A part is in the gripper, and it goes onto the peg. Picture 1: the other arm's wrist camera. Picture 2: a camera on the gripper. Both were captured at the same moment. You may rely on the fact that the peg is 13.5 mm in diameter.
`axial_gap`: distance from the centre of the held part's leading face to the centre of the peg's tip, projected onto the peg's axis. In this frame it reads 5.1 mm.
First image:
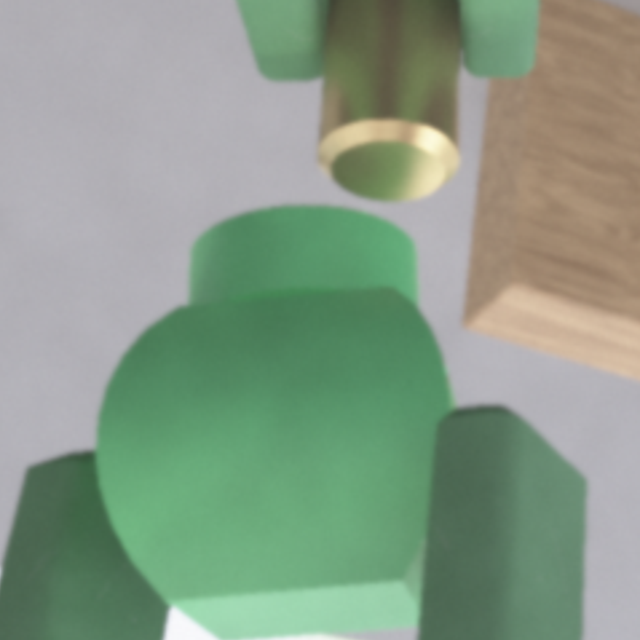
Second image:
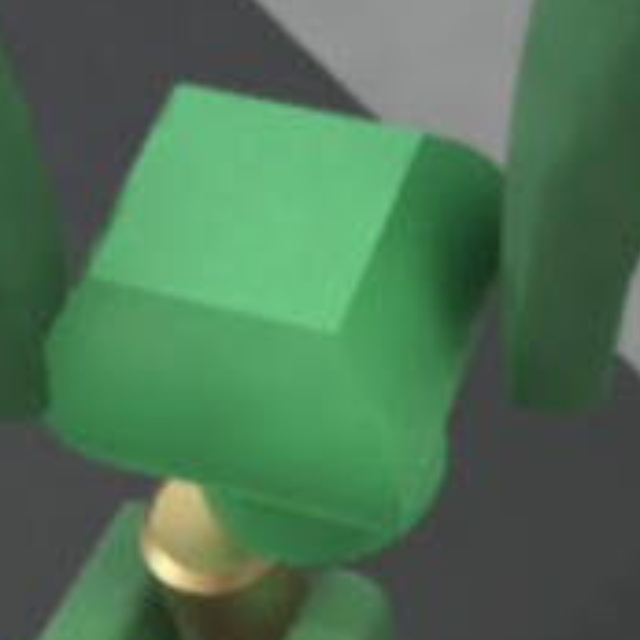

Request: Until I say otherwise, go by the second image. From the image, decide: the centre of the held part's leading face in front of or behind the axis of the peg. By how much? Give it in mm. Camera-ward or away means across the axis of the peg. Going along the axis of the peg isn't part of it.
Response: 0 mm
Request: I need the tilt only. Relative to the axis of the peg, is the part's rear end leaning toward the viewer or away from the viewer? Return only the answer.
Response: Away
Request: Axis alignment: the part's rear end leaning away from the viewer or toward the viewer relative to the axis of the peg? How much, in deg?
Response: Away, 5°
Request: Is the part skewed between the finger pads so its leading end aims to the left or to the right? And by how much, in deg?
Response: Right, 6°
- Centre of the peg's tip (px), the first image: x=387, y=172
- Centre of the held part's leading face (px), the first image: x=304, y=255
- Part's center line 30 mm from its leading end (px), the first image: x=305, y=571
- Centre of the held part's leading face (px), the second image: x=321, y=457
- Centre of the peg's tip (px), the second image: x=212, y=517
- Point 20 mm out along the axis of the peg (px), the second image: x=172, y=407
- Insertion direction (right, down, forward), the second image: [0.06, 0.41, 0.91]
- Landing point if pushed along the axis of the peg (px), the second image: x=327, y=484
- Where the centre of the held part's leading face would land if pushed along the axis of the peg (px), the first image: x=308, y=209
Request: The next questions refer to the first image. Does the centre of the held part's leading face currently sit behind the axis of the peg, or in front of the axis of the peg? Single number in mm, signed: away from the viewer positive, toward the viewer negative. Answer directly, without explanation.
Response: 8
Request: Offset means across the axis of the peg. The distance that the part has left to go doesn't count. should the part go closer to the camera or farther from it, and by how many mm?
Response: closer to the camera, 8 mm
